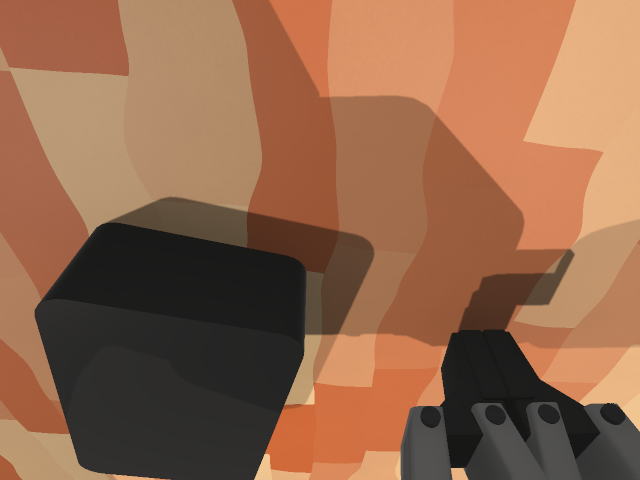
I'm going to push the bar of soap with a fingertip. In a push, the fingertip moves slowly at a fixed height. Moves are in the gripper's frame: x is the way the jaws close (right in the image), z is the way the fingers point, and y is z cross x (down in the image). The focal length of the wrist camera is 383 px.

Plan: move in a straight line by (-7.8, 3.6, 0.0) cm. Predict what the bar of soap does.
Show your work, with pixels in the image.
The push goes from (473, 351) to (238, 414).
In the image, it goes mostly left.
The center of mass is at (185, 376). Projected to the push's height, it's at (189, 362).
The push's line passes below the center of mass.
Pushing left, below the center of mass, turns it clockwise.
Answer: It slides, and turns clockwise by about 25° (seen from above).
